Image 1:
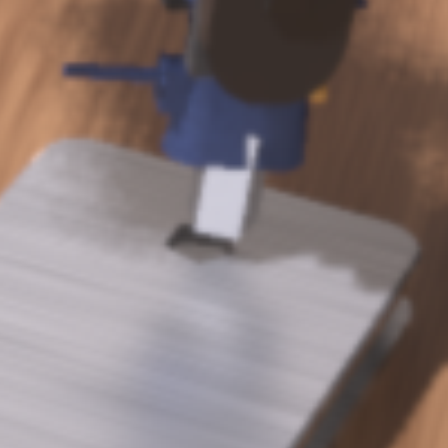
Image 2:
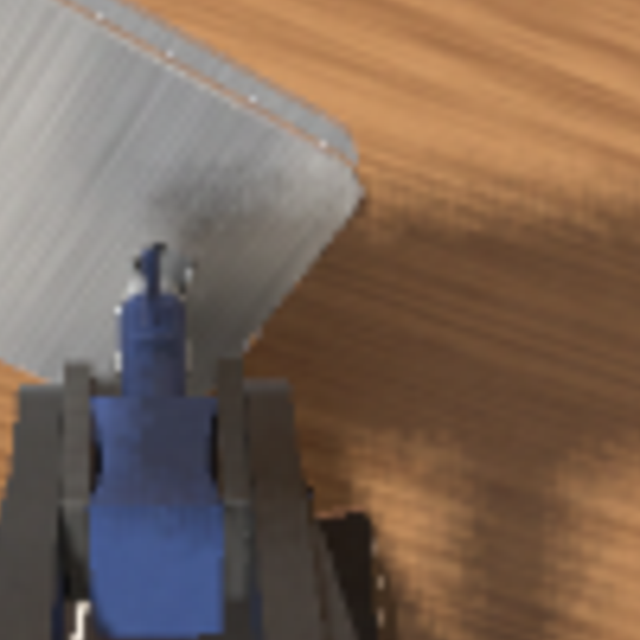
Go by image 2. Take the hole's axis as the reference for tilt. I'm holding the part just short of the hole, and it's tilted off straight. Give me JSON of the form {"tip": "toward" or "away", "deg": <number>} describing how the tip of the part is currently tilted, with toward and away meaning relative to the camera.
{"tip": "toward", "deg": 4}
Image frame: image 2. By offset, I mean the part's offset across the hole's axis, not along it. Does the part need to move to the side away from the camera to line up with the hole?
No
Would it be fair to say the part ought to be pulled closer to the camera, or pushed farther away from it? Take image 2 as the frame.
pulled
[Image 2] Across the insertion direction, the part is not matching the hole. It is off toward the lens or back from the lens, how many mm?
Back from the lens, 1 mm.
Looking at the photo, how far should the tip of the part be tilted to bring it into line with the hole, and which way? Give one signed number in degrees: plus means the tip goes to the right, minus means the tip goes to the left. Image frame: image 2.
4°
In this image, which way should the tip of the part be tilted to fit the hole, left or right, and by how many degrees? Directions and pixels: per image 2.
Right, 4 degrees
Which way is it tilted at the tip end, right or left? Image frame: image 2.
left
